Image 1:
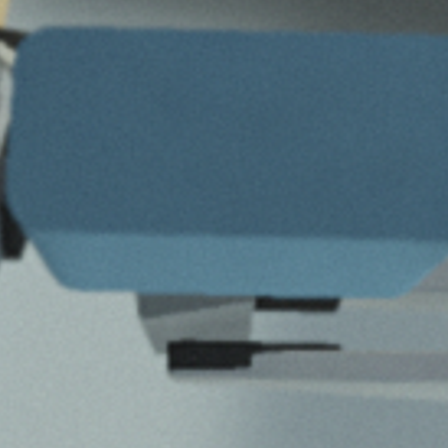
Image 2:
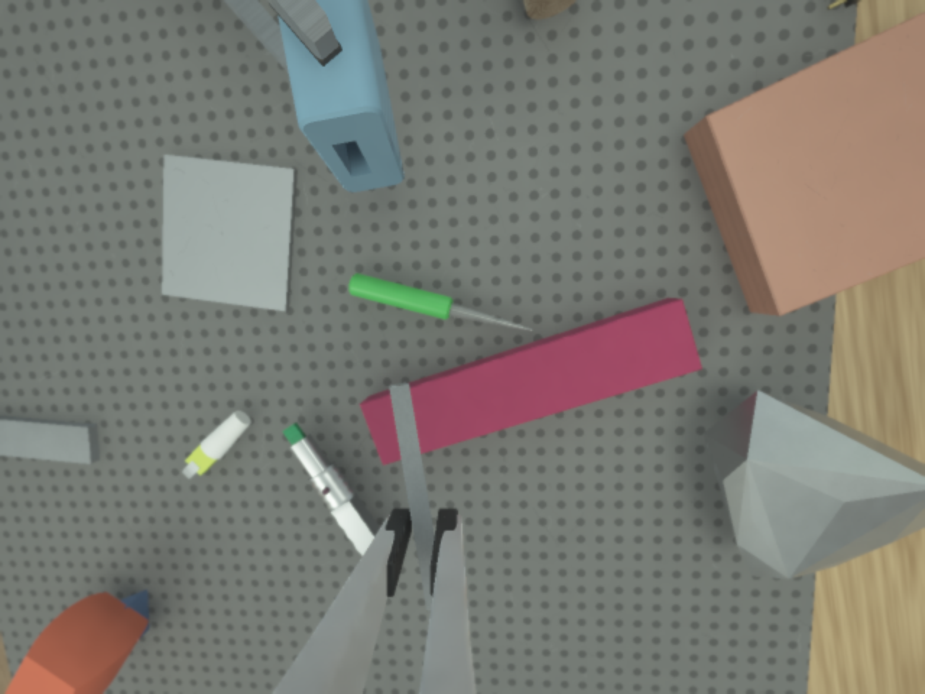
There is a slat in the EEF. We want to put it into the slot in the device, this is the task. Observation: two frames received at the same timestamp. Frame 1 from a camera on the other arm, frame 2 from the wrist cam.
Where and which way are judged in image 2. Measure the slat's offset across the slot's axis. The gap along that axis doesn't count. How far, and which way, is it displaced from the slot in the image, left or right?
0.7 mm right
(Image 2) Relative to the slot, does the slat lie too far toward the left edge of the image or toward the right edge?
It lies too far toward the right edge.
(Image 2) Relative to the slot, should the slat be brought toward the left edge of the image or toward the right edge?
It should be brought toward the left edge.
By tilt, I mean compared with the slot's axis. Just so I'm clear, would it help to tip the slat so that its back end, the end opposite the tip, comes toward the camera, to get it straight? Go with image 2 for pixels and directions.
No
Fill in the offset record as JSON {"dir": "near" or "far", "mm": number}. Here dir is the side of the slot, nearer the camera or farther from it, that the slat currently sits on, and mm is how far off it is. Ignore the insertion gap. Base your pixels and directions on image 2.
{"dir": "far", "mm": 4.6}
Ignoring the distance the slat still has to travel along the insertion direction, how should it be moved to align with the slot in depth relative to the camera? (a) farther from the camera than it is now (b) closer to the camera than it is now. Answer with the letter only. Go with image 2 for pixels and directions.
b
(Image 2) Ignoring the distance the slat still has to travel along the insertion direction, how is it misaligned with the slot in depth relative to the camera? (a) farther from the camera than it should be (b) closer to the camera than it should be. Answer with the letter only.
a
